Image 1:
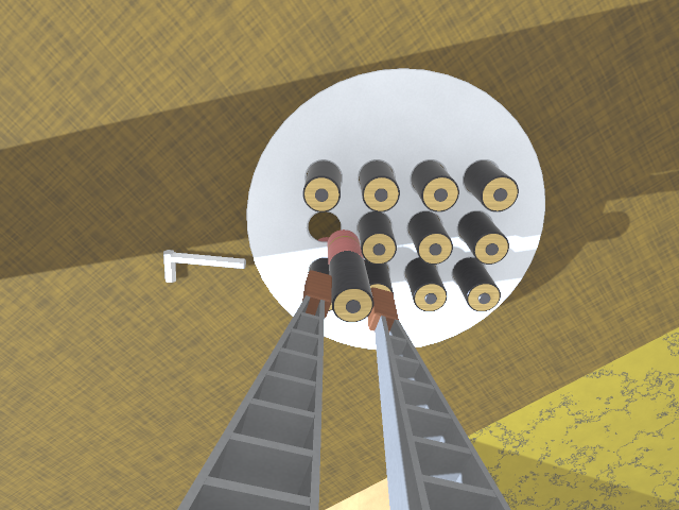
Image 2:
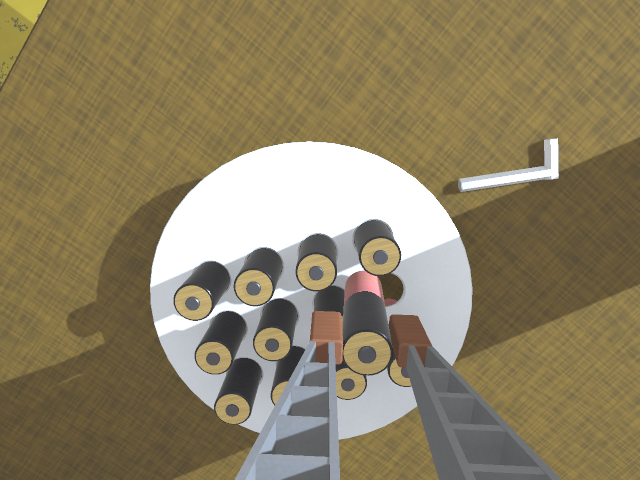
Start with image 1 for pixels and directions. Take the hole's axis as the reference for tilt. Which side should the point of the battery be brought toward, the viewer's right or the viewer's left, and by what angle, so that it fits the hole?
The viewer's right, 3°

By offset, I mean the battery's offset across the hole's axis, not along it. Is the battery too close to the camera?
No.

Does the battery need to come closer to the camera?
Yes.

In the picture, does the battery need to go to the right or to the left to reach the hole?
It needs to go to the left.

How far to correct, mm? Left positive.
8.5 mm

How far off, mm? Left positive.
-8.5 mm
